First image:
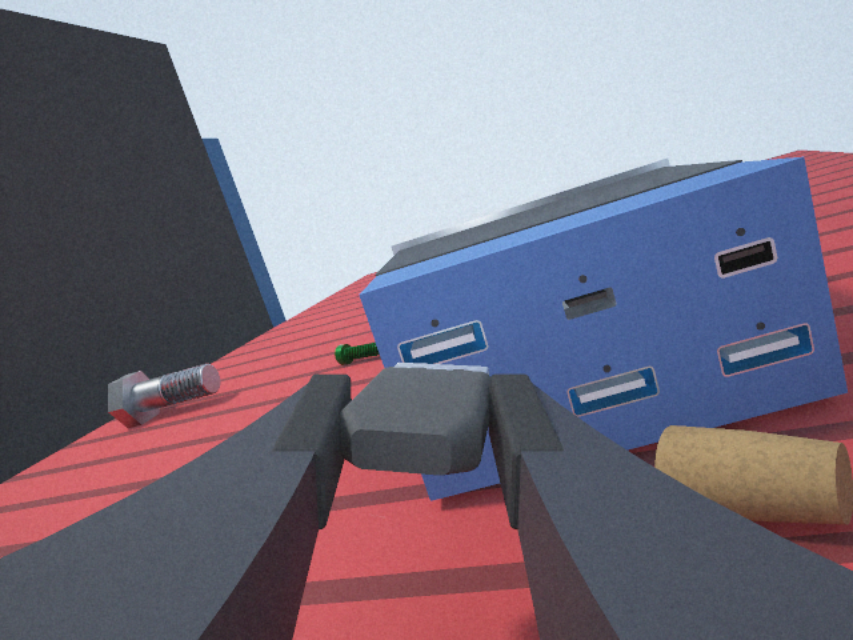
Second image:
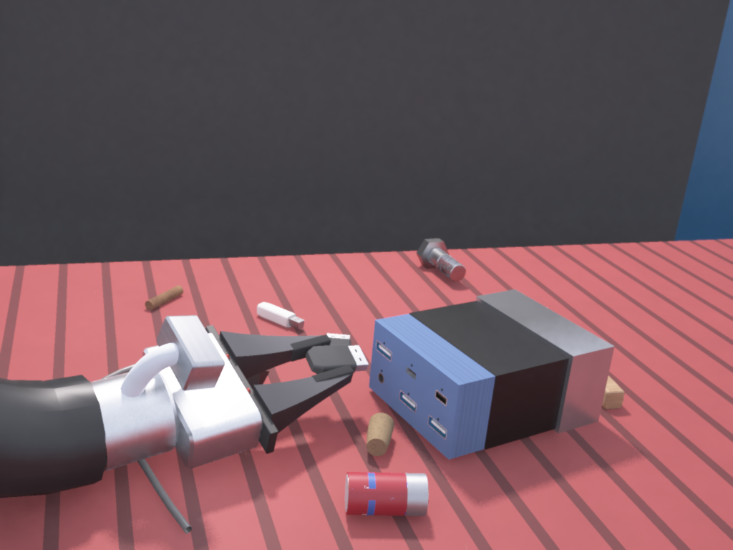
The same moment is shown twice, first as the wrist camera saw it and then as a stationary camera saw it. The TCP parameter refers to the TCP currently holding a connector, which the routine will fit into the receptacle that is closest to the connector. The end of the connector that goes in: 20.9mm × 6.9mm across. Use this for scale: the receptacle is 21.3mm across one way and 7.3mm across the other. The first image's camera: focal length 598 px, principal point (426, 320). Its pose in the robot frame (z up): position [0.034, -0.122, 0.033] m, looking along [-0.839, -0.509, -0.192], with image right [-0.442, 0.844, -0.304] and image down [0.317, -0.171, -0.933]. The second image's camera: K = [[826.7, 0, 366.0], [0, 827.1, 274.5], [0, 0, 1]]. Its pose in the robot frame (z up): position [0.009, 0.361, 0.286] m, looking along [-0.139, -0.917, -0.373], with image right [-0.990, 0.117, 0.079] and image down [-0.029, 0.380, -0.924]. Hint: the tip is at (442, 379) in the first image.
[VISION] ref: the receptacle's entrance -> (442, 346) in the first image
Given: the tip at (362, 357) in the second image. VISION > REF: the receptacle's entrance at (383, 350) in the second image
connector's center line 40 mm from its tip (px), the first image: (405, 443)
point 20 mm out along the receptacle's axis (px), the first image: (439, 370)
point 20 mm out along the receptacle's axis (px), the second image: (361, 355)
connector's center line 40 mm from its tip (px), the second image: (314, 361)
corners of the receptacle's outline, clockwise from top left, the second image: (376, 340), (391, 352), (390, 361), (376, 349)
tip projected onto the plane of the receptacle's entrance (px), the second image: (383, 353)
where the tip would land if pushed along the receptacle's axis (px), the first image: (445, 356)
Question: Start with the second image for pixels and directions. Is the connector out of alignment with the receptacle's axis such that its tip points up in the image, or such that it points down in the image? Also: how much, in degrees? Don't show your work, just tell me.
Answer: down, 7°
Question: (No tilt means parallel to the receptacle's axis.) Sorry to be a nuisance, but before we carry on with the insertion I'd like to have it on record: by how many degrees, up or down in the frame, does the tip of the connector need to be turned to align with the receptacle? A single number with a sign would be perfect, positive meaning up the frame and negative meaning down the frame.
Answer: +7°
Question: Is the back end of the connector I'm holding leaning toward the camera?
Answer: No.
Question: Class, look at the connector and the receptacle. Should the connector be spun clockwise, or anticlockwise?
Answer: anticlockwise
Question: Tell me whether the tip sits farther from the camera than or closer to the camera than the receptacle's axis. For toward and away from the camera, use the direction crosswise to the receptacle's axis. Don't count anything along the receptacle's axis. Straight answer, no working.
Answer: farther
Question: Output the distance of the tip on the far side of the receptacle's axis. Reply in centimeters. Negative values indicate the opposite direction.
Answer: 0.15
